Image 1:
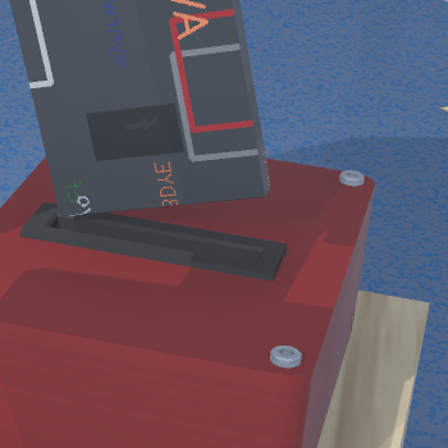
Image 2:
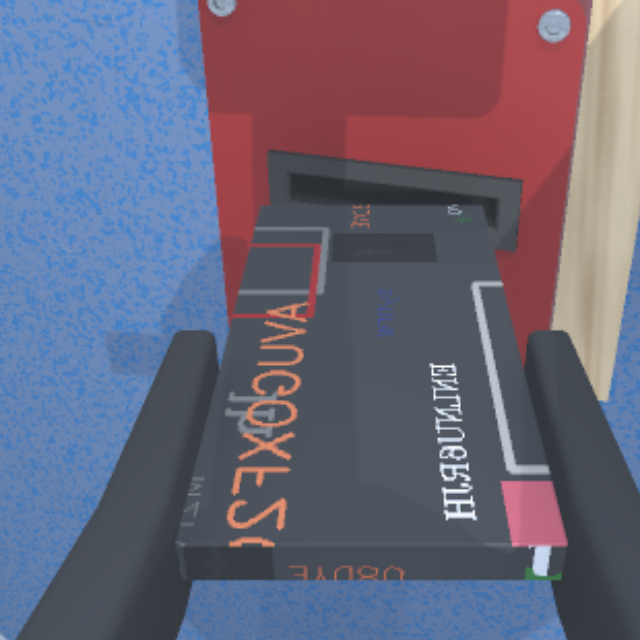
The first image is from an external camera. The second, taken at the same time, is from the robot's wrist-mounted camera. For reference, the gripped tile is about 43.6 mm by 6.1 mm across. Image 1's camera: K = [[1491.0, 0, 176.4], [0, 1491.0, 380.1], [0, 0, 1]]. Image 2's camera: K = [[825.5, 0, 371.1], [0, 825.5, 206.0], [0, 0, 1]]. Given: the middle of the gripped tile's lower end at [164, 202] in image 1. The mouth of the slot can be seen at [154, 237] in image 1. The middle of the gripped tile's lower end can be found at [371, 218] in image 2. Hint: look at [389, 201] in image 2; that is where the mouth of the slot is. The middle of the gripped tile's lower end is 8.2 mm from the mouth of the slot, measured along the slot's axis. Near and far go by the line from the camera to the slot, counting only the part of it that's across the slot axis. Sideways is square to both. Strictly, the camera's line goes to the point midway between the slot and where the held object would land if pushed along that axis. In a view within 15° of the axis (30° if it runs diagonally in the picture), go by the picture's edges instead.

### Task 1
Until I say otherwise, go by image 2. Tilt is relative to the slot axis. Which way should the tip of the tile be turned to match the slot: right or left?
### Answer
Right

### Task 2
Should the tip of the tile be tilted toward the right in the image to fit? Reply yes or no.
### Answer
yes

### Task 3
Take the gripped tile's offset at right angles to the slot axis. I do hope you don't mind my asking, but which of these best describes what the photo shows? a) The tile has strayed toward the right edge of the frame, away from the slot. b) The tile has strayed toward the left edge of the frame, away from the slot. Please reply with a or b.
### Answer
b

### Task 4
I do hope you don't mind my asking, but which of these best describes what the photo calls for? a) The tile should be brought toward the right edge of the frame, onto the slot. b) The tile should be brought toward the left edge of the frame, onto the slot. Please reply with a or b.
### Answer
a

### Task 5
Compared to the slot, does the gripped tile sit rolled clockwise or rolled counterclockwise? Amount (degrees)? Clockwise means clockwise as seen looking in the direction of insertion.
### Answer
0 degrees

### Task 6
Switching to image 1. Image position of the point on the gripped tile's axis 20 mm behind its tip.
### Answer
[145, 107]

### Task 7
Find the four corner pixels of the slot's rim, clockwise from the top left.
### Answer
[57, 213], [261, 248], [255, 261], [48, 225]

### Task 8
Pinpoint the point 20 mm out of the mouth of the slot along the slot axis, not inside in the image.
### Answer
[161, 146]

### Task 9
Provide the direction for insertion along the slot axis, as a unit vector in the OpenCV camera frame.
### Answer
[-0.08, 0.86, 0.50]

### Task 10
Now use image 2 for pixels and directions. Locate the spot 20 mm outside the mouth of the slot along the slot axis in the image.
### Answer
[361, 248]

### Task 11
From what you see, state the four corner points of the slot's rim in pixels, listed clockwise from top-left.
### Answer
[288, 174], [496, 200], [494, 229], [289, 202]

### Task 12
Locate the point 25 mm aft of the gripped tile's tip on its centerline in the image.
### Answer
[371, 289]

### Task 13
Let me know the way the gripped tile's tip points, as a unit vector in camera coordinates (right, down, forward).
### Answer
[0.00, -0.47, 0.88]

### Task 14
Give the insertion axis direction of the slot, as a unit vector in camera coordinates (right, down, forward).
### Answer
[0.27, -0.44, 0.85]

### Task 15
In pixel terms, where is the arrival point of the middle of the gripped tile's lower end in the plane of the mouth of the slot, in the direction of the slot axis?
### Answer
[382, 200]

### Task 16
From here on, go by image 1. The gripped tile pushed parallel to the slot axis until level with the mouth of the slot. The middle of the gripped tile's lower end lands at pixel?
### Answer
[161, 238]
